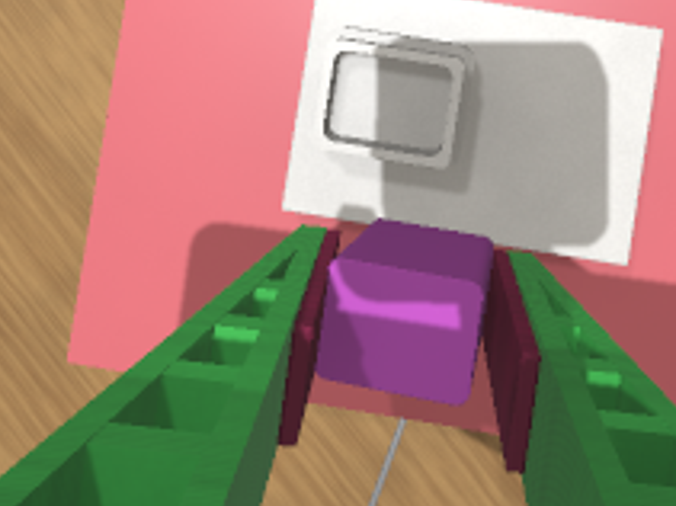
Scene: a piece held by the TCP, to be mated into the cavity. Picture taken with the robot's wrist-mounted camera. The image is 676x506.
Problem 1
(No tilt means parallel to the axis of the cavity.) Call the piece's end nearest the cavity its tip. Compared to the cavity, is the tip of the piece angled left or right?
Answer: Right.
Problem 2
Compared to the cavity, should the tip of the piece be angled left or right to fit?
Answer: Left.
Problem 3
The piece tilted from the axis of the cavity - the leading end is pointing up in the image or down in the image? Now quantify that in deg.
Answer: down, 4 degrees
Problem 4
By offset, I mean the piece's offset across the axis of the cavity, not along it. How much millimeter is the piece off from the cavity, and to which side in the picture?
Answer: 7.9 mm to the right
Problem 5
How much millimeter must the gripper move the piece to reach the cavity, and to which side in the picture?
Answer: 7.9 mm to the left
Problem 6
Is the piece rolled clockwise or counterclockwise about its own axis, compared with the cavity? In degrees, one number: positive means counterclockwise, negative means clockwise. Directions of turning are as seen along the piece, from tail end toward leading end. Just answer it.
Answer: 1
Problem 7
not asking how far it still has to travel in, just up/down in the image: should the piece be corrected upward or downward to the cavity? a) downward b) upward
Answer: b
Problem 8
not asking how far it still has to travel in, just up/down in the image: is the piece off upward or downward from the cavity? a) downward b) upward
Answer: a
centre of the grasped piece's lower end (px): (426, 275)
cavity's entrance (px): (387, 103)
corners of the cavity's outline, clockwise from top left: (335, 48), (454, 67), (440, 158), (321, 139)
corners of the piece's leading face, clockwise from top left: (371, 216), (495, 237), (482, 335), (357, 312)
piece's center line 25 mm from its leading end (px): (402, 321)
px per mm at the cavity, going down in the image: 5.3
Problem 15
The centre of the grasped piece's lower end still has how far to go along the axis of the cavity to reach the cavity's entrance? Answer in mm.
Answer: Can't tell exactly when looking along the axis: probably 7 to 23 mm. A look from the side would settle it.
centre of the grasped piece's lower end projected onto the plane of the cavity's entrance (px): (429, 253)
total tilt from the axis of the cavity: 7 degrees
